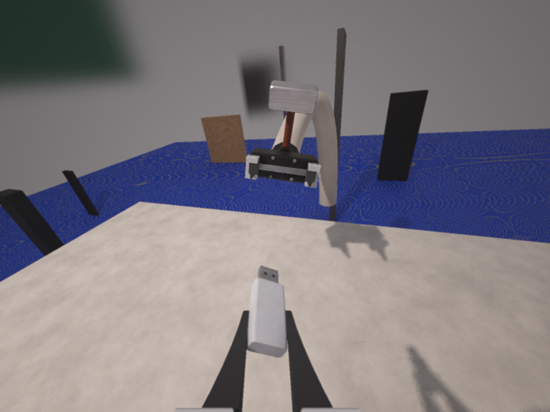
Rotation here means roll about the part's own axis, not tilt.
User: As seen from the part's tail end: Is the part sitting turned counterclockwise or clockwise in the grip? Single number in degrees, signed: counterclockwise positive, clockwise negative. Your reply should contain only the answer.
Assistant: -23
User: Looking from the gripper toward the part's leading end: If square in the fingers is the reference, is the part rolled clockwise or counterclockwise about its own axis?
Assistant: clockwise
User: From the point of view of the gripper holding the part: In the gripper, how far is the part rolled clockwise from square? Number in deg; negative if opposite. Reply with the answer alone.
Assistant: 23
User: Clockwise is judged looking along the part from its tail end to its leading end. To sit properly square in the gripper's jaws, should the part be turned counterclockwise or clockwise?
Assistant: counterclockwise
